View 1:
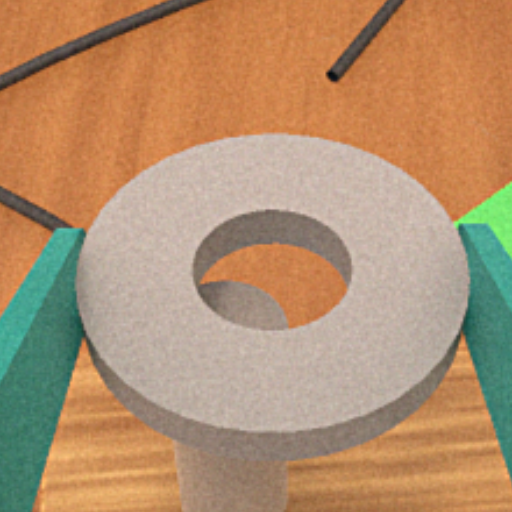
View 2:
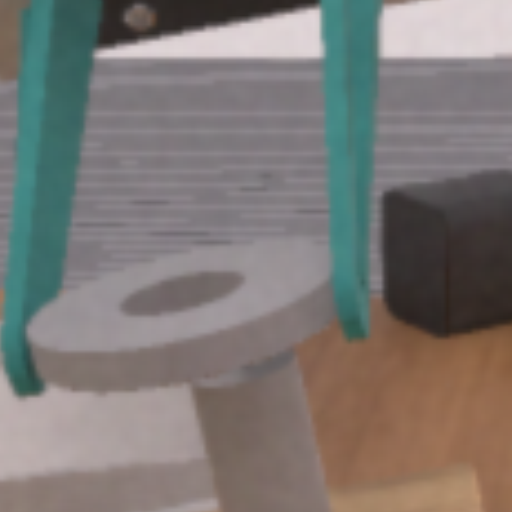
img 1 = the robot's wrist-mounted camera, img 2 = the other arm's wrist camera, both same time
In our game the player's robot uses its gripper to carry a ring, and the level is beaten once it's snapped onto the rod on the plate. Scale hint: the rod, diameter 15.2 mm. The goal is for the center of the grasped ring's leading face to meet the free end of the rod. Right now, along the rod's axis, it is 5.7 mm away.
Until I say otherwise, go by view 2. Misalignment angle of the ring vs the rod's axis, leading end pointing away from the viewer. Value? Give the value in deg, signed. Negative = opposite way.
0

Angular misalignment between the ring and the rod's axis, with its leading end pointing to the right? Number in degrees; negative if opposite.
0

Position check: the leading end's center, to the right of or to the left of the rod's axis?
Left

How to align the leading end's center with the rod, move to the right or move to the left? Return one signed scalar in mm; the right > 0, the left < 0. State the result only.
5.6

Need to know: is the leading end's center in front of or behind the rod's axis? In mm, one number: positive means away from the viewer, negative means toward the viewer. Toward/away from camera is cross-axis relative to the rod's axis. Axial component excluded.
1.6

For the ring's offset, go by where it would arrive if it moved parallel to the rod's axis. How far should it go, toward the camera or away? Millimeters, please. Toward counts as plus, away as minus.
+1.6 mm
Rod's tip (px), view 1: (223, 330)
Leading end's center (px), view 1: (272, 300)
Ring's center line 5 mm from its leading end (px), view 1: (272, 271)
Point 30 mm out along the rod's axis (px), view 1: (210, 137)
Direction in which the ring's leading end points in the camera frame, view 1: [0.02, 0.62, 0.78]
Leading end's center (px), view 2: (191, 332)
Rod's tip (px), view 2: (241, 364)
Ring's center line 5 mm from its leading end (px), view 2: (182, 297)
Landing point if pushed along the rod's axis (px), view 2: (200, 371)
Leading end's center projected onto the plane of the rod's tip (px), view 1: (272, 331)
